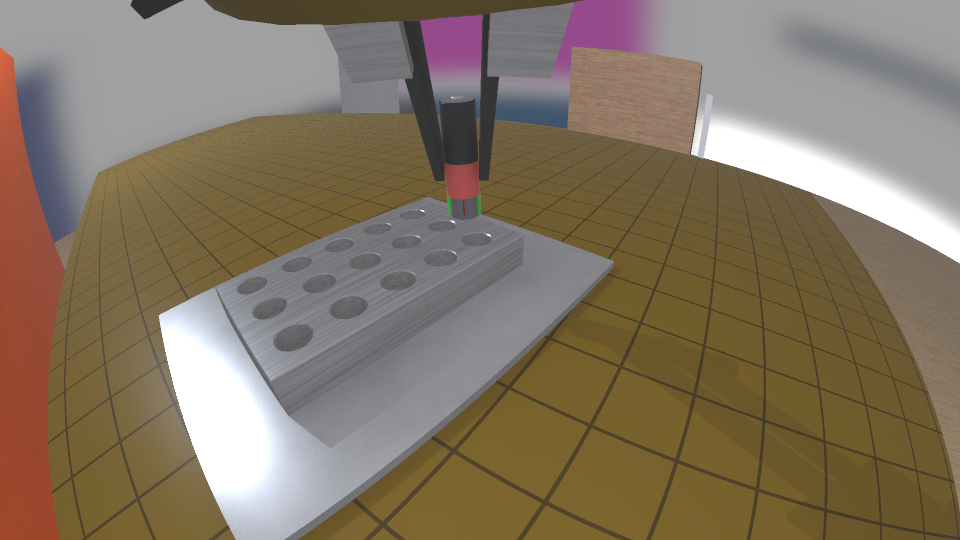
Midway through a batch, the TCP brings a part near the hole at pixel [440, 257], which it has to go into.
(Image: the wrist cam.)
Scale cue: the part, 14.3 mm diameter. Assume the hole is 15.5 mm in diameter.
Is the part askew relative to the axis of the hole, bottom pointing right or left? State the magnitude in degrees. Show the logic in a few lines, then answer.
Bottom at [464, 212]
50 mm back along its center line: [457, 99]
If it were straight, that would be at [463, 98]
The difference has a component of 6.6 px left
At about 2.57 px/mm, that's 6.6 / 2.57 = 2.6 mm
Its rear end leans asin(2.6 / 50) = 3° that way, so its bottom points right
Answer: right, 3°
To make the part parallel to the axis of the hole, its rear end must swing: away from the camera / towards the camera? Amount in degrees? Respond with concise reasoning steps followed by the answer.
If it were straight, the part would be seen about 68° from end-on
It's seen about 63° from end-on
Its rear end leans 68 - 63 = 5° towards the camera, so its bottom points away from the camera
Answer: away, 5°
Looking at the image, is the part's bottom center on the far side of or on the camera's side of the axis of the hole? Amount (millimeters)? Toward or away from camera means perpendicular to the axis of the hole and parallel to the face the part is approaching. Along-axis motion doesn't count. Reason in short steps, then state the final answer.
Bottom at [464, 212], hole at [440, 257]
Gap along the axis ≈ 23.1 mm
Pushed straight in, it lands at [465, 258]
Its miss has a component of 2.0 px towards the camera
Scale that way ≈ 1.04 px/mm
Offset = 2.0 / 1.04 = 1.9 mm
Answer: camera's side, 1.9 mm
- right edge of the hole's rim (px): [457, 256]
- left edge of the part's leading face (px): [448, 214]
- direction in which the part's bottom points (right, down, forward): [0.04, 0.81, 0.59]
